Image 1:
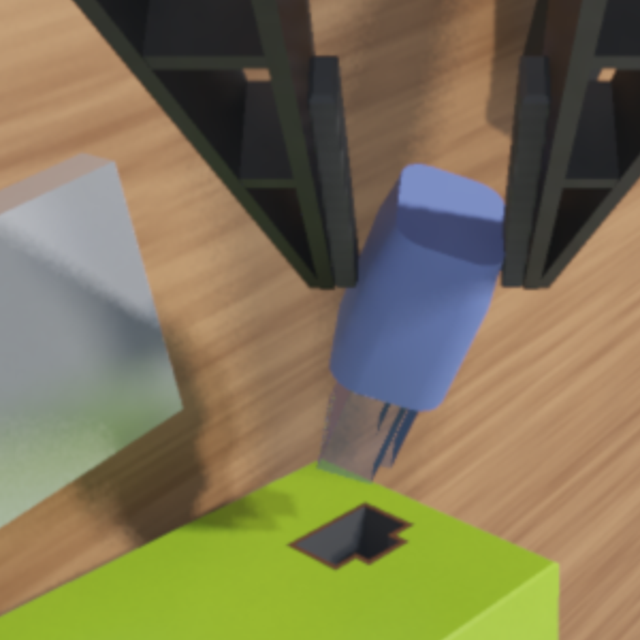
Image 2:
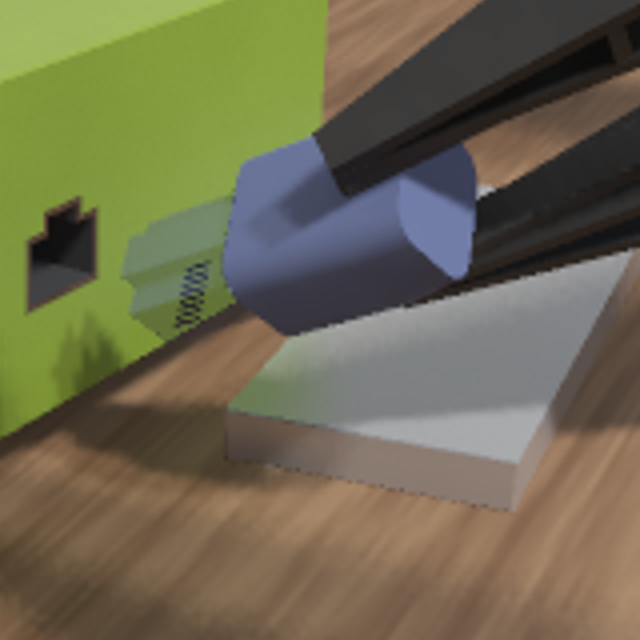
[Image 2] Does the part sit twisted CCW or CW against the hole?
It sits twisted 42° CCW.
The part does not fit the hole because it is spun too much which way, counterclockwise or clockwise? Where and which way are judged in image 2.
counterclockwise
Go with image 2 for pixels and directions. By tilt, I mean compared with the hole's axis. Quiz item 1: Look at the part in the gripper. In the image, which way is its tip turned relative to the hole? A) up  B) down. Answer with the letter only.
B
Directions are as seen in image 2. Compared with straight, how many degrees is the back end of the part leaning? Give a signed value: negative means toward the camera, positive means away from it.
-13°
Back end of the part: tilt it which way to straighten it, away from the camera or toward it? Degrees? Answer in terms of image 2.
Away from the camera, 13°
